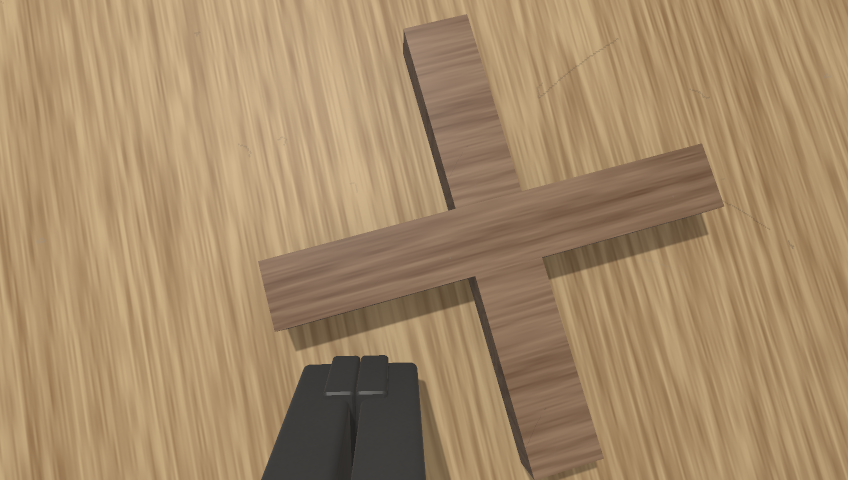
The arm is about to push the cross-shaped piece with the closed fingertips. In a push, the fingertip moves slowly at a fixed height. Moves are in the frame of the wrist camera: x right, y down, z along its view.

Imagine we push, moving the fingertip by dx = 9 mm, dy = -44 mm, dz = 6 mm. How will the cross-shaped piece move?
It slides, and turns clockwise by about 25° (seen from above).

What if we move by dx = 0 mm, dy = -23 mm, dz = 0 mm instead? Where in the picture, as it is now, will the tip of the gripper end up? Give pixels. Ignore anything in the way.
(361, 310)

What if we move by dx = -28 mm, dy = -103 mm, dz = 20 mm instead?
(276, 34)
